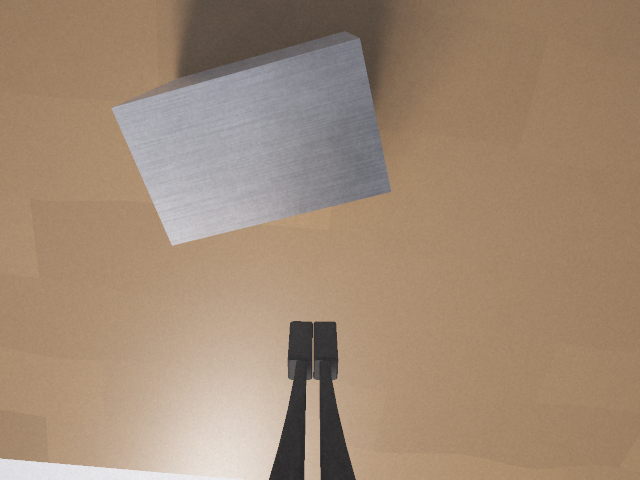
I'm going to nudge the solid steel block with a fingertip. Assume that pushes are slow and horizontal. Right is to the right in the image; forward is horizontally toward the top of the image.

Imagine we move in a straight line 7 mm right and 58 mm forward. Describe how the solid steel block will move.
It slides, and turns counterclockwise by about 25° (seen from above).

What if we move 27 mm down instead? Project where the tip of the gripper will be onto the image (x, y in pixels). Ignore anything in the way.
(313, 285)

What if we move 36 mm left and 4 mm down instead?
(200, 324)

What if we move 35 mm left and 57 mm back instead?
(217, 461)

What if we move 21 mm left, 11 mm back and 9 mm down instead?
(250, 343)
